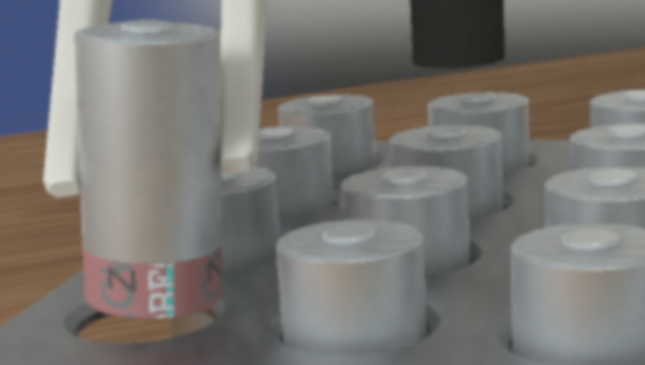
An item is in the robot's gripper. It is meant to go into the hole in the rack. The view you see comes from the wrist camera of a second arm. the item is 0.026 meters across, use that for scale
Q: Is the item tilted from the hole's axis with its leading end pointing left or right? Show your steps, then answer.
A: Leading end at (153, 296)
50 mm back along its center line: (147, 30)
If it were straight, that would be at (123, 31)
The difference has a component of 23.4 px right
At about 5.64 px/mm, that's 23.4 / 5.64 = 4.1 mm
Its tail end leans asin(4.1 / 50) = 5° that way, so its leading end points left
Answer: Left
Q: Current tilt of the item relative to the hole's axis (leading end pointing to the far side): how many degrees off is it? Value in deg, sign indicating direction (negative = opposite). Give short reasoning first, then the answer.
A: If it were straight, the item would be seen about 72° from end-on
It's seen about 70° from end-on
Its tail end leans 72 - 70 = 2° to the near side, so its leading end points to the far side
Answer: 2
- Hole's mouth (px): (144, 313)
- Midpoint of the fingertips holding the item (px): (149, 177)
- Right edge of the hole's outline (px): (214, 305)
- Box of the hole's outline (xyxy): [74, 290, 215, 339]
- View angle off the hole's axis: 71 deg
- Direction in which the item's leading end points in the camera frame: [-0.01, 0.94, 0.35]
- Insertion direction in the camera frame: [0.08, 0.94, 0.33]
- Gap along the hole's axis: 3.5 mm
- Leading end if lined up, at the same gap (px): (142, 296)
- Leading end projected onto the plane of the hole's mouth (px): (155, 313)
